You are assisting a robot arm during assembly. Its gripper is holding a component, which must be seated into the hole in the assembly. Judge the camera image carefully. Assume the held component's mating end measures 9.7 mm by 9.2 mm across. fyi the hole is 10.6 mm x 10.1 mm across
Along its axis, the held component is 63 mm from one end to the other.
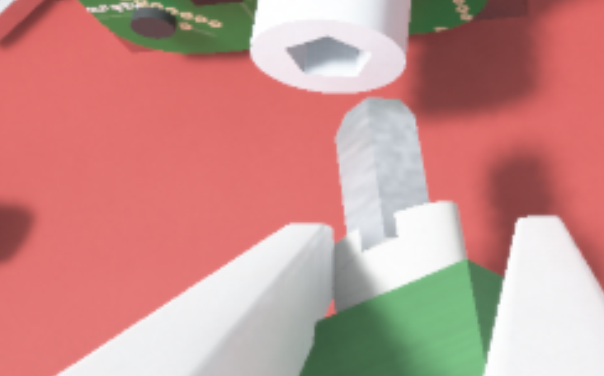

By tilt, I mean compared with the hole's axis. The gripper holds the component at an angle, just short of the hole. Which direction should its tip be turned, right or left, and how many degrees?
Right, 11.6 degrees

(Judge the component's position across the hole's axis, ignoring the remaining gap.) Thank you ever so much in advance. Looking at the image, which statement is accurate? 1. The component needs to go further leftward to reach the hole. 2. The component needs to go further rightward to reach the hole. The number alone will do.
1

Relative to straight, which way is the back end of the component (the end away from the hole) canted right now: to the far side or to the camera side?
Camera side

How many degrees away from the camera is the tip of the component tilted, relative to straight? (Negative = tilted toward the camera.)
5.1°

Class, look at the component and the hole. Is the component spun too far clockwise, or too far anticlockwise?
anticlockwise
